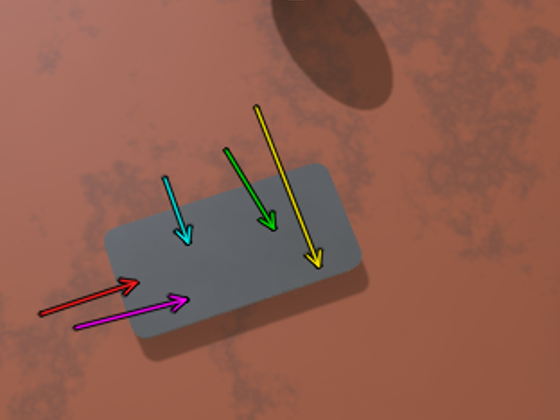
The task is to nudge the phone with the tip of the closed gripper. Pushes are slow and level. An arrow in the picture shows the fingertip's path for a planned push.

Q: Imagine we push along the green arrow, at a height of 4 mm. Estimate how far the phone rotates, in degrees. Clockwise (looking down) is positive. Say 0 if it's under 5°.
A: 25
